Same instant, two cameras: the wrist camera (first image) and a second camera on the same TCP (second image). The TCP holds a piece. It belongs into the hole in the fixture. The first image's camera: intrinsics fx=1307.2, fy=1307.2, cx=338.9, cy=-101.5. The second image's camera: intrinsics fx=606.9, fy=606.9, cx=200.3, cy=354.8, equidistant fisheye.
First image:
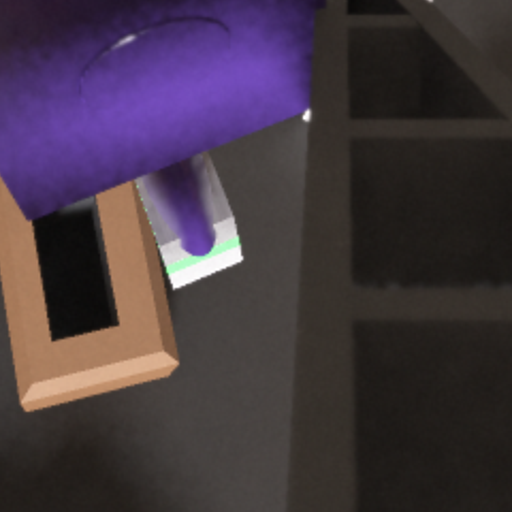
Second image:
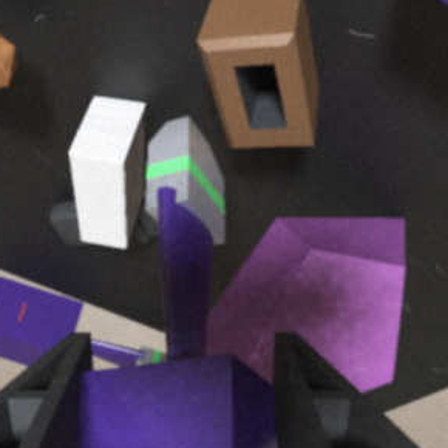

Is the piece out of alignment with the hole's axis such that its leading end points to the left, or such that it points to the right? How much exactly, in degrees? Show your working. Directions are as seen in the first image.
Leading end at (188, 227)
50 mm back along its center line: (142, 69)
If it were straight, that would be at (226, 142)
The difference has a component of 86.3 px to the left
At about 9.64 px/mm, that's 86.3 / 9.64 = 9.0 mm
Its tail end leans asin(9.0 / 50) = 10° that way, so its leading end points to the right
=> 10 degrees right

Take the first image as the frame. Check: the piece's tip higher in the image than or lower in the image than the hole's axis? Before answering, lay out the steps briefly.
Leading end at (188, 227), hole at (73, 262)
Gap along the axis ≈ 12.1 mm
Pushed straight in, it lands at (182, 241)
Its miss has a component of 23.8 px toward the top of the picture
Scale that way ≈ 7.11 px/mm
Offset = 23.8 / 7.11 = 3.3 mm
=> Higher

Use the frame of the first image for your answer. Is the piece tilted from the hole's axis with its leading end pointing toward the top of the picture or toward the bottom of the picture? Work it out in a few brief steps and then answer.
Leading end at (188, 227)
50 mm back along its center line: (142, 69)
If it were straight, that would be at (226, 142)
The difference has a component of 72.1 px toward the top of the picture
At about 9.39 px/mm, that's 72.1 / 9.39 = 7.7 mm
Its tail end leans asin(7.7 / 50) = 9° that way, so its leading end points toward the bottom of the picture
=> Down

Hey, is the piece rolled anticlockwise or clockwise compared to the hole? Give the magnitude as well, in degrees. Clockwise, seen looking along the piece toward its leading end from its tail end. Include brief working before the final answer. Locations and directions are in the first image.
Across its leading end, its midline runs from (170, 234) to (207, 219)
Matched to the hole, that would run from (169, 232) to (207, 222)
So it's rolled about 8° anticlockwise
=> 8 degrees anticlockwise

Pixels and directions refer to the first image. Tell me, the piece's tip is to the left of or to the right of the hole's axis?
Right

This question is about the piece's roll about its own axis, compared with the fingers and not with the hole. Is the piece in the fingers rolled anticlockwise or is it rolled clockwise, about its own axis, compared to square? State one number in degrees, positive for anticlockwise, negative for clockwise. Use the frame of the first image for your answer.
+23
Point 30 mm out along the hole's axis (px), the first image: (73, 225)
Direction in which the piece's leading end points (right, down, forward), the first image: [0.00, 0.54, 0.84]
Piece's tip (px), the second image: (188, 133)
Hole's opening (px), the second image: (261, 98)
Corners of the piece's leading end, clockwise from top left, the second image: (166, 122), (188, 116), (208, 143), (187, 149)
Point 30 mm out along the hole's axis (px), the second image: (244, 188)
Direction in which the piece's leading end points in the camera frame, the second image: [0.00, -0.96, 0.30]
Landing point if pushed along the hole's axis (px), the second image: (197, 100)
